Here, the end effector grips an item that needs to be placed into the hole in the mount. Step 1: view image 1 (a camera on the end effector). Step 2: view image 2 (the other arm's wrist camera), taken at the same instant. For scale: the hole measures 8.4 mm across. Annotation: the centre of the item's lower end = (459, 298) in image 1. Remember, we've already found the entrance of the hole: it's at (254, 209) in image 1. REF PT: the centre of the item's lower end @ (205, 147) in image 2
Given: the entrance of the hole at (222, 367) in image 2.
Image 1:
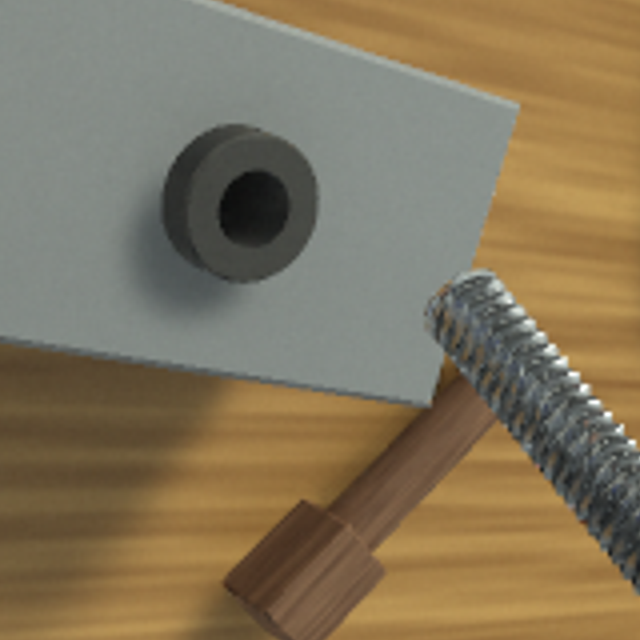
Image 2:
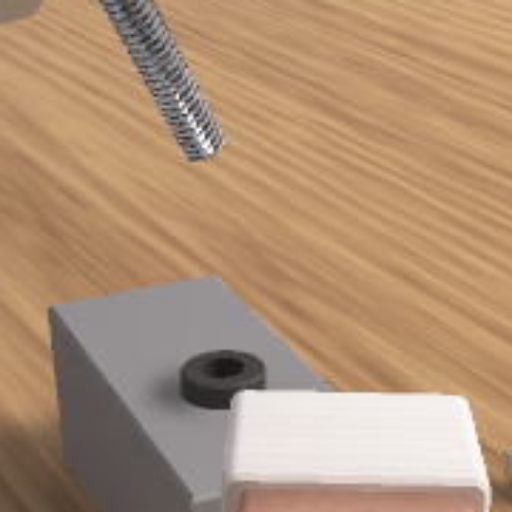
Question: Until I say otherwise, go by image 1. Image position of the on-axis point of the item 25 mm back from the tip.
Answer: (625, 503)

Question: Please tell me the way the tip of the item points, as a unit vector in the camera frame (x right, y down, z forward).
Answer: [-0.61, -0.70, 0.37]

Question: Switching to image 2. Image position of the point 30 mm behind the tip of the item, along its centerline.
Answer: (133, 13)

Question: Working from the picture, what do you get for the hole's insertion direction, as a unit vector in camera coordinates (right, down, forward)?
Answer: [0.03, 0.88, 0.48]

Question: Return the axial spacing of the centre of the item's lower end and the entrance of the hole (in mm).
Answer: 41 mm

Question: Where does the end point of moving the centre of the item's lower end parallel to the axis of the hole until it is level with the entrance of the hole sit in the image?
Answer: (216, 357)

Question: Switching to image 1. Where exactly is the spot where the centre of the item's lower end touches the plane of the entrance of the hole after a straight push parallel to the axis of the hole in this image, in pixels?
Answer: (218, 194)

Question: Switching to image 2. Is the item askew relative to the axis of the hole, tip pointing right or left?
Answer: Right

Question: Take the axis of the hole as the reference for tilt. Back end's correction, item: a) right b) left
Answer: a

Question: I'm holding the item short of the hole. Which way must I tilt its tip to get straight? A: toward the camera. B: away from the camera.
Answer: A

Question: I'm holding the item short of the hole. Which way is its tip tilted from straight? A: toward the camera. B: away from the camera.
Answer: B

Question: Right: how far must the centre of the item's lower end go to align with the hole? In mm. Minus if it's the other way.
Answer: +1

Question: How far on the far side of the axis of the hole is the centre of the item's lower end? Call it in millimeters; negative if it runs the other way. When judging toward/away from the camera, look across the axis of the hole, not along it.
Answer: +5

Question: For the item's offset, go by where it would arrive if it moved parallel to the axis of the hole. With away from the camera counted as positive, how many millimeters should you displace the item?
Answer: -5 mm

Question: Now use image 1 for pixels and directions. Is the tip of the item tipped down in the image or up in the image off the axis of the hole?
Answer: Up

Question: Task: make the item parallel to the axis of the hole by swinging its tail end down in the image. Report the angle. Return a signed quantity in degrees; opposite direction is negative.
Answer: -24
